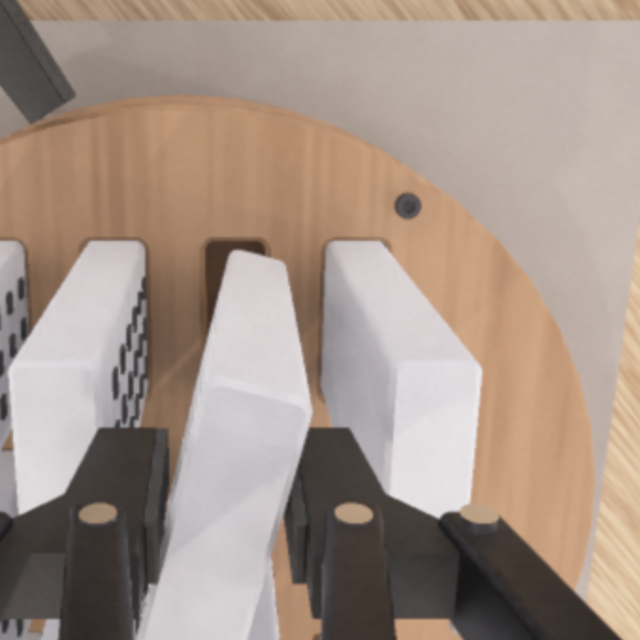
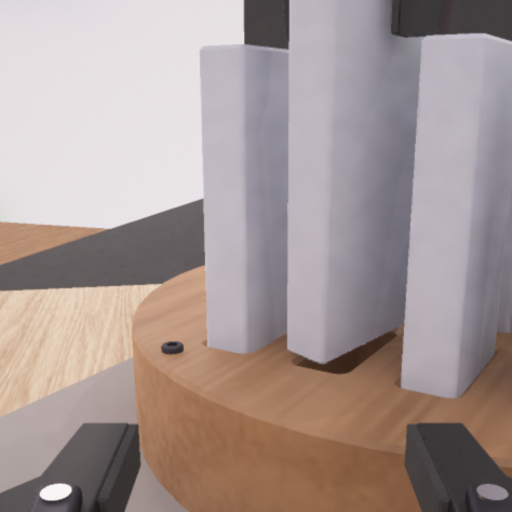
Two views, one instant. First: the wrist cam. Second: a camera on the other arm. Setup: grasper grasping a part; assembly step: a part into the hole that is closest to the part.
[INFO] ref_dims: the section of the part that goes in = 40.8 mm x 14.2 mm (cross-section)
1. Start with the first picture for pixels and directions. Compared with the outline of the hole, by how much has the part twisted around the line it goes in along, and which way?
Clockwise, 14.0°.
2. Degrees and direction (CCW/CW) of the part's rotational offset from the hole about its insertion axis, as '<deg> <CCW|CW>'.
14.0 CW
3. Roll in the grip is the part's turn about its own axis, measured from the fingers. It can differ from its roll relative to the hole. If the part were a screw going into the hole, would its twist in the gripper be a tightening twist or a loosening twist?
It would be a tightening twist of 14.1 degrees.
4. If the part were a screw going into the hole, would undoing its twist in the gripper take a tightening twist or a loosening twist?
It would take a loosening twist of 14.1 degrees.
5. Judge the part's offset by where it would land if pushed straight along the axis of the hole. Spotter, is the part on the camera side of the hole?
No
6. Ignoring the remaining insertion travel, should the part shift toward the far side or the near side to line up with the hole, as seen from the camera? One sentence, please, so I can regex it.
It should shift toward the near side.
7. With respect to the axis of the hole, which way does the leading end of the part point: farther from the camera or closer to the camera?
farther
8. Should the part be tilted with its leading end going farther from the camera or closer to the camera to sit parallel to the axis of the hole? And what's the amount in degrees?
5.0 degrees closer
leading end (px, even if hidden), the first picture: (238, 333)
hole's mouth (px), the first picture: (234, 323)
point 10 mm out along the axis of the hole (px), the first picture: (235, 336)
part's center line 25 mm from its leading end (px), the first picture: (236, 361)
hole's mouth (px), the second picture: (349, 345)
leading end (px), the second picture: (350, 336)
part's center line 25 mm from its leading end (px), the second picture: (353, 254)
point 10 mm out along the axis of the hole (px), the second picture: (350, 312)
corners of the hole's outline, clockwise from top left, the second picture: (292, 362), (355, 322), (399, 329), (342, 373)
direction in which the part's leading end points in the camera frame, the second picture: [0.00, 0.92, 0.39]
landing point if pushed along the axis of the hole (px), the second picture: (349, 342)
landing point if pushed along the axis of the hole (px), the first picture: (238, 331)
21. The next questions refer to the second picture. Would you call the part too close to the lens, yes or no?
No
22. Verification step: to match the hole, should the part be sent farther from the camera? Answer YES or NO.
NO
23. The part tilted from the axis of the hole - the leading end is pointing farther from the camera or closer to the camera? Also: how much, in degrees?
5.4 degrees farther
